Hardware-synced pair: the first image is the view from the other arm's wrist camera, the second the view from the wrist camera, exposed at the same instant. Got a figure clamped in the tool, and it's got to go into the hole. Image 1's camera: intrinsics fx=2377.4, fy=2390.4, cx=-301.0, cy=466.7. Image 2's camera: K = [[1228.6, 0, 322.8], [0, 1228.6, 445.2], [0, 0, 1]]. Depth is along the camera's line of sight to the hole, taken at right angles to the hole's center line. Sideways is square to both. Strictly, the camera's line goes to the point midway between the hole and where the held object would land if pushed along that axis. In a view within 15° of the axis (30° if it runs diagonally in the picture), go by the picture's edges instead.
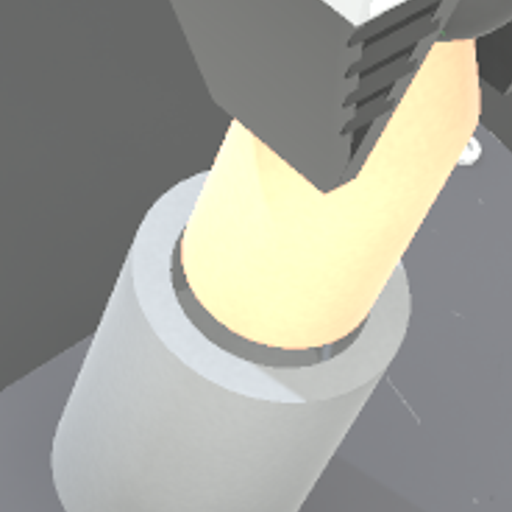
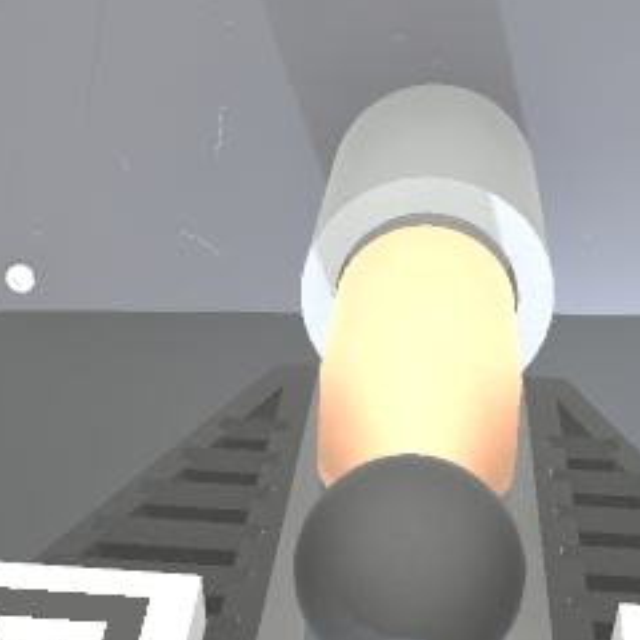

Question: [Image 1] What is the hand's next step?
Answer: It's lined up and straight, so push it straight in.
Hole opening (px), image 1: [271, 280]
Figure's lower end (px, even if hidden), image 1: [278, 266]
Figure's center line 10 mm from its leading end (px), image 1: [308, 206]
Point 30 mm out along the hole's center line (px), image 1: [368, 89]
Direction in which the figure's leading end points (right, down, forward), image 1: [-0.07, 0.48, 0.87]
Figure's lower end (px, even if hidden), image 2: [424, 309]
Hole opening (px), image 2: [426, 300]
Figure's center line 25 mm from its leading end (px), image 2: [417, 421]
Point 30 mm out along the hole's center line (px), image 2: [418, 436]
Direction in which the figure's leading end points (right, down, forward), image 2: [0.09, -0.50, 0.86]
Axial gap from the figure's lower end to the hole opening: 2 mm
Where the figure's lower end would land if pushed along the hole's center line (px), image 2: [424, 300]
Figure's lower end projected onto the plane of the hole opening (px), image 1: [271, 279]
